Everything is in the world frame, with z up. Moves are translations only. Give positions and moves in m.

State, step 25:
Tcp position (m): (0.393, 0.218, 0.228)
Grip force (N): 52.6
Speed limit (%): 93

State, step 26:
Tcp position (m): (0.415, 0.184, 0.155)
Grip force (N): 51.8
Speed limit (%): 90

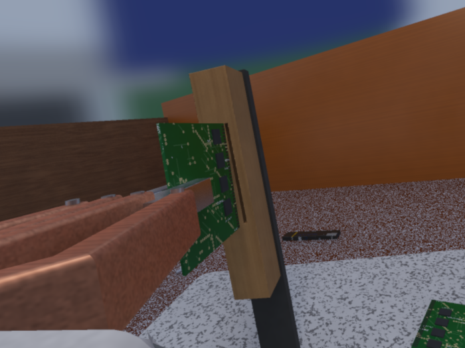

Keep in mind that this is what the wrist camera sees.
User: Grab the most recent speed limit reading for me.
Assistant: 90%
